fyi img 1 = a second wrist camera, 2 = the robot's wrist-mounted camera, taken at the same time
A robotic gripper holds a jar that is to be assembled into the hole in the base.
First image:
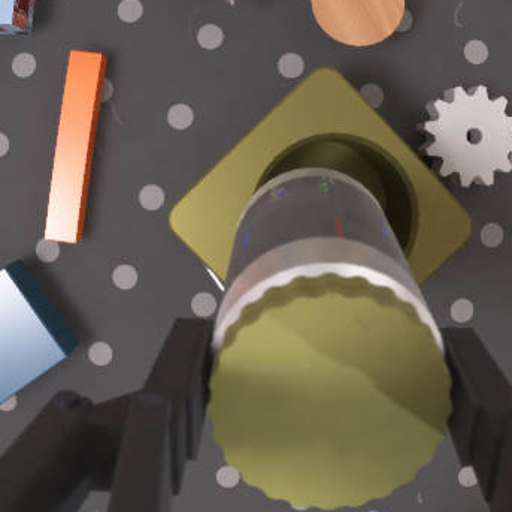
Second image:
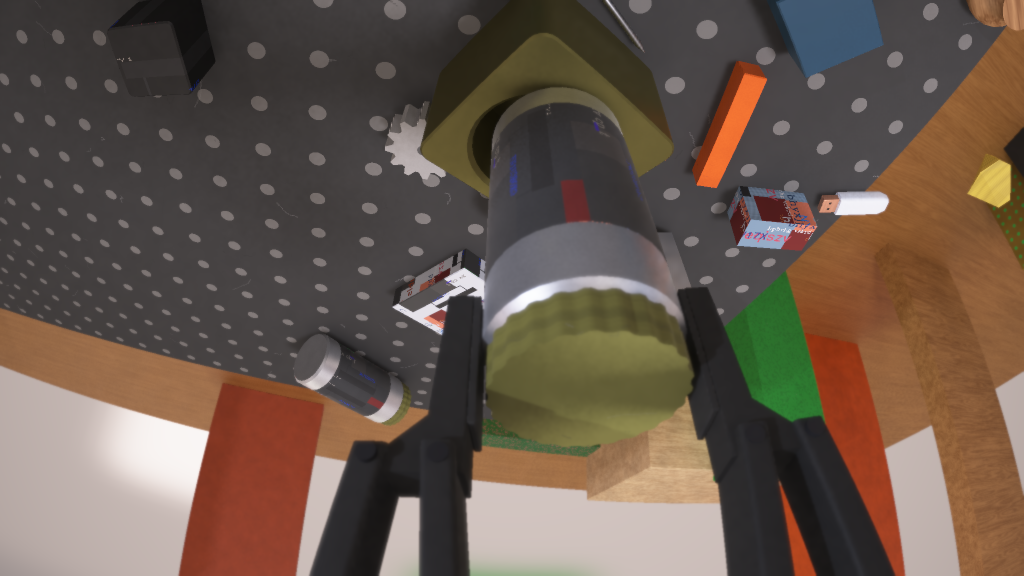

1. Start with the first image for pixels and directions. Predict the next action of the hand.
Tilt the jar's tail end 3° to the right and 10° toward the top of the picture, pivoting on its leading end. Move the jar 8.2 mm to the right and 7.5 mm toward the top of the picture. Then push it straight in.
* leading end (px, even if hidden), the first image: [312, 241]
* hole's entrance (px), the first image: [335, 218]
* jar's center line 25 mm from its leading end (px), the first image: [315, 264]
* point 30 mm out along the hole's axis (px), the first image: [347, 226]
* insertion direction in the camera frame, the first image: [-0.06, -0.22, 0.97]
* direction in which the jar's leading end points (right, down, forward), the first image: [0.00, -0.39, 0.92]
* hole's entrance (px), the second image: [537, 152]
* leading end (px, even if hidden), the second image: [557, 144]
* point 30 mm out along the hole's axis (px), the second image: [537, 203]
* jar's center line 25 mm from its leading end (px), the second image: [562, 178]
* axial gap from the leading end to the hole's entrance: 4.4 mm
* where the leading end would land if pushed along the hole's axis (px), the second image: [557, 137]
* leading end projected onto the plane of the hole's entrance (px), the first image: [311, 240]
